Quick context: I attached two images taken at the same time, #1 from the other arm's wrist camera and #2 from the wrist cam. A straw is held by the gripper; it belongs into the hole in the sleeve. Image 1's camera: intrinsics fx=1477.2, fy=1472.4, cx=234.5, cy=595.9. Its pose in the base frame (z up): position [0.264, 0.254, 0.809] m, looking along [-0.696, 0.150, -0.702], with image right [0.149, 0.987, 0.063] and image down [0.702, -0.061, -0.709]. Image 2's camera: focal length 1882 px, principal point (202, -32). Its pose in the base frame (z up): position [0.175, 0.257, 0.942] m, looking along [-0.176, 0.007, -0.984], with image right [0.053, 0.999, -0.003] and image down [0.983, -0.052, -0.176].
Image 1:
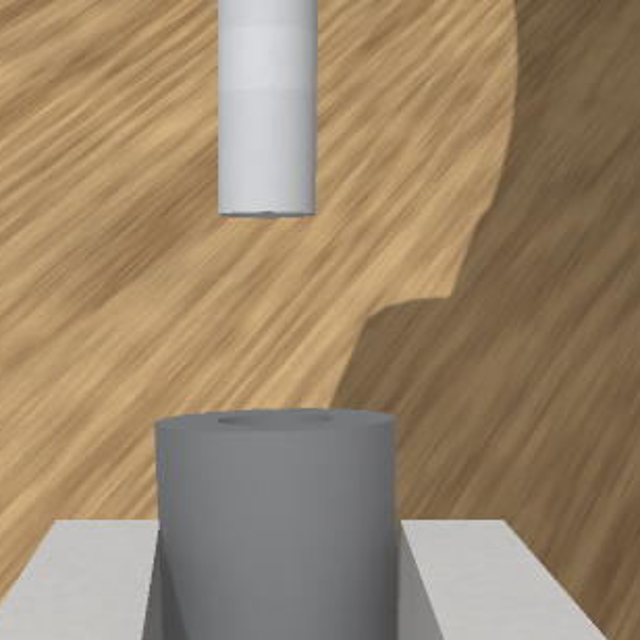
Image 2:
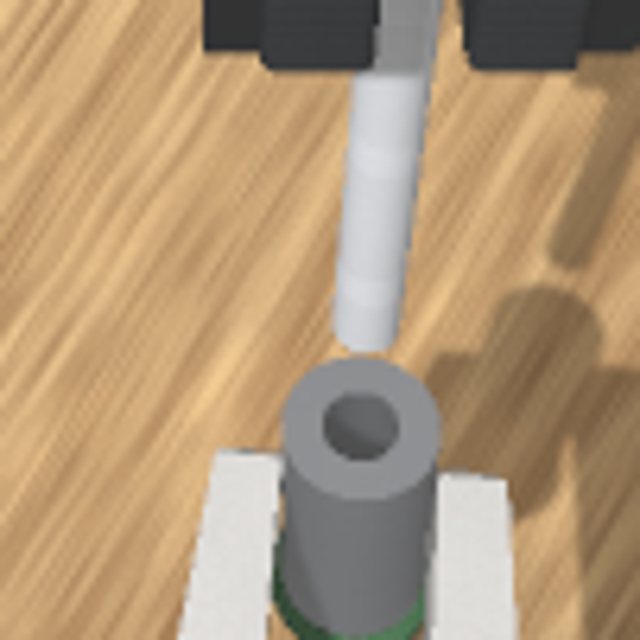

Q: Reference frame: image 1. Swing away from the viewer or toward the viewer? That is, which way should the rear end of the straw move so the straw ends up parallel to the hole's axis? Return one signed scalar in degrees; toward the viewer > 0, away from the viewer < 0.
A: +1
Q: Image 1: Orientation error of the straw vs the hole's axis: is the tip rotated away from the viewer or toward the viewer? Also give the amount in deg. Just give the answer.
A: 1° toward
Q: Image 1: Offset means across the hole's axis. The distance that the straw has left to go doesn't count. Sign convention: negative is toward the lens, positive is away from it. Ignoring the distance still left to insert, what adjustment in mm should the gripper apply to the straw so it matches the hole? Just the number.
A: -3.4
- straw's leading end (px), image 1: (267, 214)
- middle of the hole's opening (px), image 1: (274, 419)
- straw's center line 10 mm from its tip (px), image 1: (267, 58)
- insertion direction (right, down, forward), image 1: [0.03, 0.98, 0.21]
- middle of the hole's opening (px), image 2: (360, 426)
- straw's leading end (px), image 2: (365, 323)
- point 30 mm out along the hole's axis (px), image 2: (371, 254)
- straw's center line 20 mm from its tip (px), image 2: (379, 196)
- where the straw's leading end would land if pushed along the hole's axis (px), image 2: (361, 396)
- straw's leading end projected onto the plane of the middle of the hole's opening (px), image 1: (271, 414)
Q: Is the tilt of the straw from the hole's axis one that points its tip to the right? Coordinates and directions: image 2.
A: no
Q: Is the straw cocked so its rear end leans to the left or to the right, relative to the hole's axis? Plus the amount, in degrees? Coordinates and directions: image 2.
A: 2° right
